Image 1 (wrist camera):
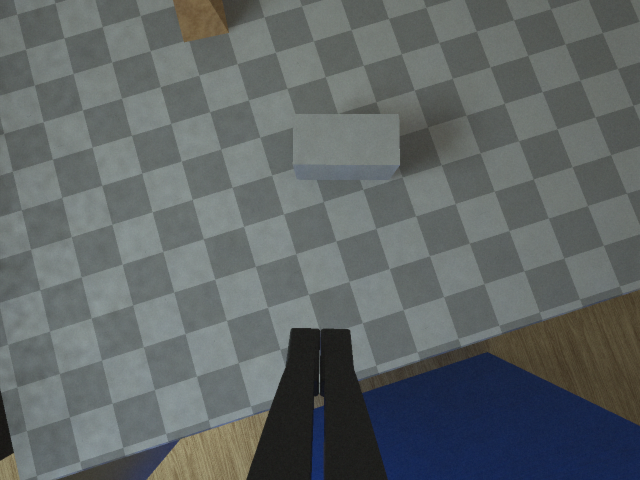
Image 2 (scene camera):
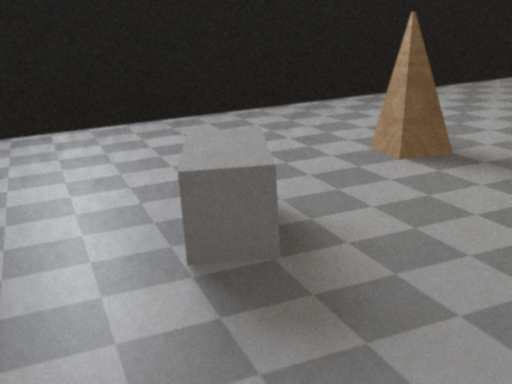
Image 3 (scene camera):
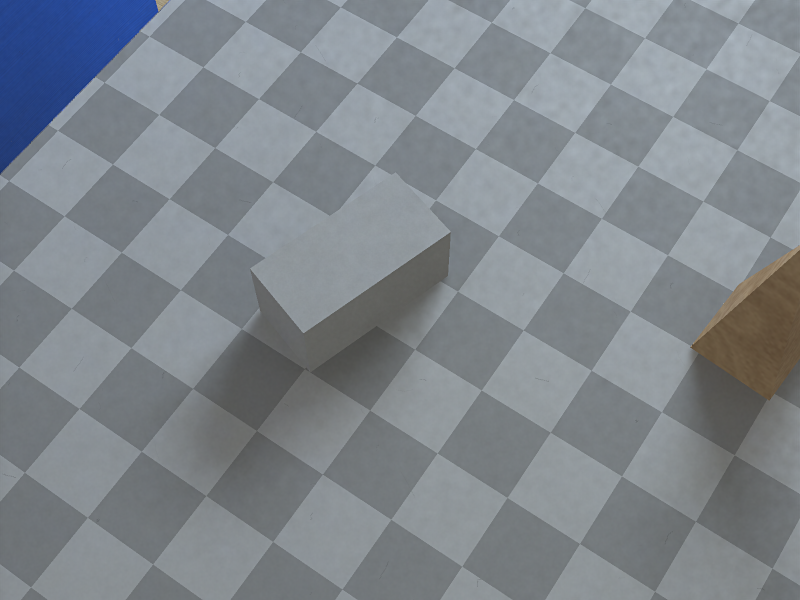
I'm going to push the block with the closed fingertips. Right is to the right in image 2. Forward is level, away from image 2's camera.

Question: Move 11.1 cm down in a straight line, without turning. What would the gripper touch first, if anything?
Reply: Nothing
